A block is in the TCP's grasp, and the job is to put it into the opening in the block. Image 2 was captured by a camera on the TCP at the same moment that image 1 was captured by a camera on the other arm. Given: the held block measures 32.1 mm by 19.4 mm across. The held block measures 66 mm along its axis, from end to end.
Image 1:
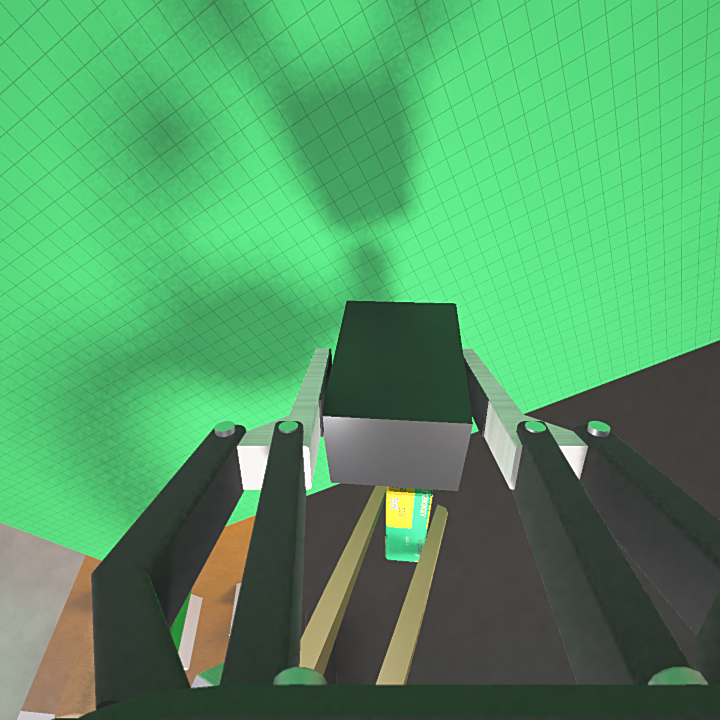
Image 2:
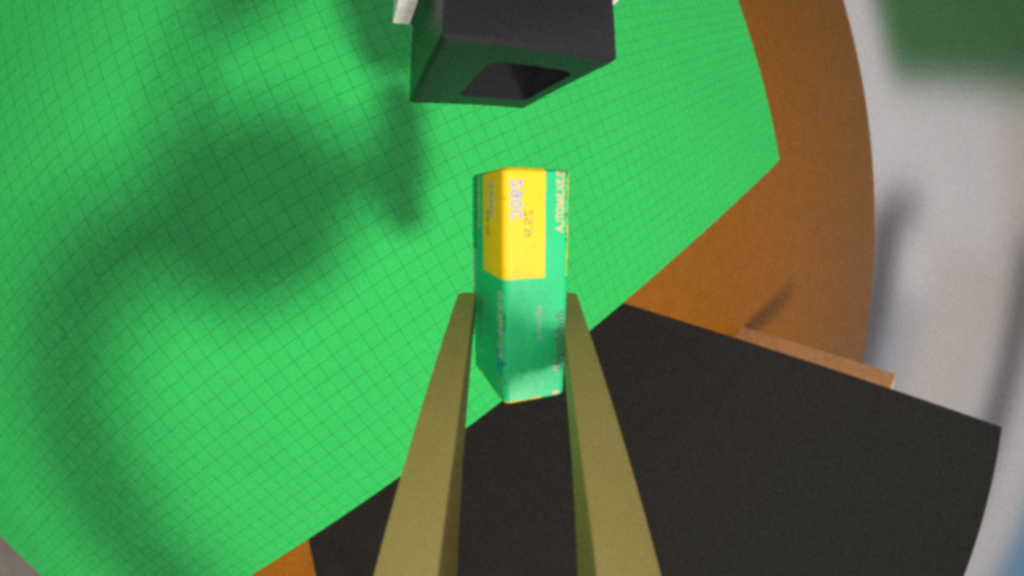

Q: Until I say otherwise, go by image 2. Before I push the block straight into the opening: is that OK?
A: Yes. It's lined up and straight, so slide it straight in.
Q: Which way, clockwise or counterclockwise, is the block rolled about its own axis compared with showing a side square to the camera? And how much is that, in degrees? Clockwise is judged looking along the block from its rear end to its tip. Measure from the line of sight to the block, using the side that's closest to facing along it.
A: 21° clockwise
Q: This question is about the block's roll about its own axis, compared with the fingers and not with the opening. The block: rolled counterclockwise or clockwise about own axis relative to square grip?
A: clockwise
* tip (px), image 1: [409, 461]
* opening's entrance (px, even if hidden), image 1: [408, 421]
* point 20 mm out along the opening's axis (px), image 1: [406, 451]
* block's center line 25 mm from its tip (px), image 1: [407, 492]
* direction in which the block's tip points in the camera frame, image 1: [-0.03, -0.75, -0.66]
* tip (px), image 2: [516, 172]
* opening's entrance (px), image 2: [511, 84]
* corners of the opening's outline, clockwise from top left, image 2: [491, 60], [576, 72], [525, 100], [458, 96]
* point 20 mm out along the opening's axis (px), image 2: [511, 147]
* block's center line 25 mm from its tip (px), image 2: [516, 255]
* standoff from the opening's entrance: 27 mm
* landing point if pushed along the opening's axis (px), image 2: [516, 84]
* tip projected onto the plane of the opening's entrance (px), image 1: [412, 421]
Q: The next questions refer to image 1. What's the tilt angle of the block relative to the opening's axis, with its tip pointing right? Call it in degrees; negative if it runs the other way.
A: 0
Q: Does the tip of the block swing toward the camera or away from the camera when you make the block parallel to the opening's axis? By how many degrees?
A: 0°
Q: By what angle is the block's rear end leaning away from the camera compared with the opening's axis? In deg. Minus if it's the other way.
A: 0
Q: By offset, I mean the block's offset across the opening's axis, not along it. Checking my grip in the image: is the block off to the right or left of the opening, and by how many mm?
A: Right, 2 mm
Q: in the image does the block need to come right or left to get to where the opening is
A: left
